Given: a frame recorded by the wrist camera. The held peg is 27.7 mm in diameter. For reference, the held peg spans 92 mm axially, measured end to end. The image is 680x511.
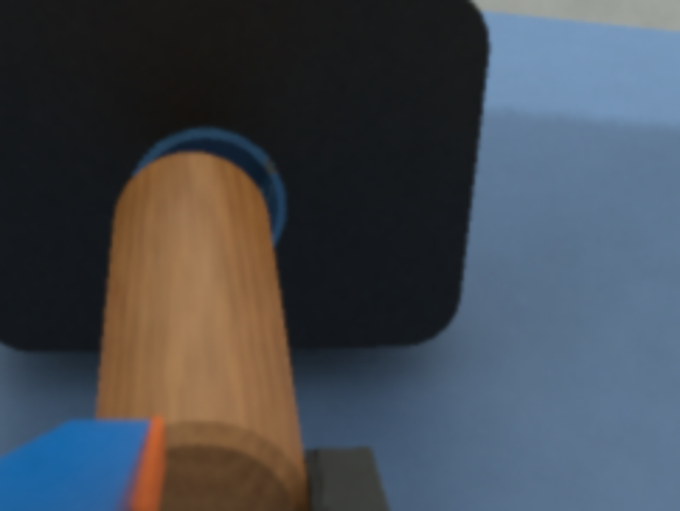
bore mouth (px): (206, 209)
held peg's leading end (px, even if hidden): (191, 224)
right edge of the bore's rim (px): (277, 207)
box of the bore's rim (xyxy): [135, 138, 277, 275]
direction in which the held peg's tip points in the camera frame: [-0.05, -0.62, 0.78]
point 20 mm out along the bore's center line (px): (208, 251)
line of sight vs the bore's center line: 22 degrees
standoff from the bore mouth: 23 mm
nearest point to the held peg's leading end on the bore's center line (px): (209, 258)
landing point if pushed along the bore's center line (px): (190, 177)
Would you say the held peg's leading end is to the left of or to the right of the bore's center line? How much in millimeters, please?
3 mm left
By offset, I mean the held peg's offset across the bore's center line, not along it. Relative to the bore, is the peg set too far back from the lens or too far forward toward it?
Too far forward toward the lens, 6 mm.
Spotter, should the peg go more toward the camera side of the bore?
No
